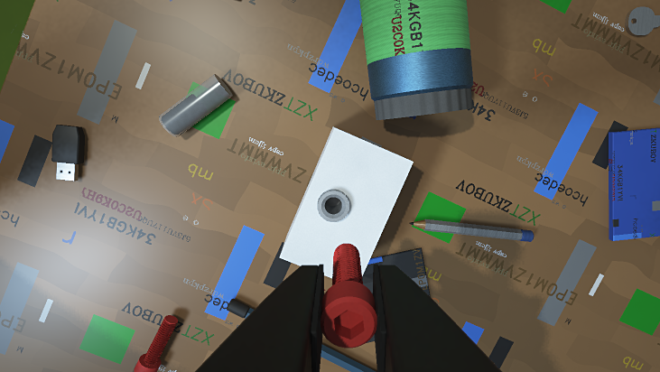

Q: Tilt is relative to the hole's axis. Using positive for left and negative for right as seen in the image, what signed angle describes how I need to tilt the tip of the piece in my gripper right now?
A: 2.0°
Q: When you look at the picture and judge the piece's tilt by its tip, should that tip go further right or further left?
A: The tip should go further left.
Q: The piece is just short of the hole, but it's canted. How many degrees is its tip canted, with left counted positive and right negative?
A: -2.0°
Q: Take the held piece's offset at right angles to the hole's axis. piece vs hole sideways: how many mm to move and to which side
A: 3 mm, left
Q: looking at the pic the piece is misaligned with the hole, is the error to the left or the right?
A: to the right
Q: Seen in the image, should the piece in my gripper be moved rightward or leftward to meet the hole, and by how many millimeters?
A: Leftward, 3 mm
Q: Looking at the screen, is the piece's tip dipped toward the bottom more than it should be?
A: No
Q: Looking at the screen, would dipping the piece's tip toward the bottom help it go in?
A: Yes
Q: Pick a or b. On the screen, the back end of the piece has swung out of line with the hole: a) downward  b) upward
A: a
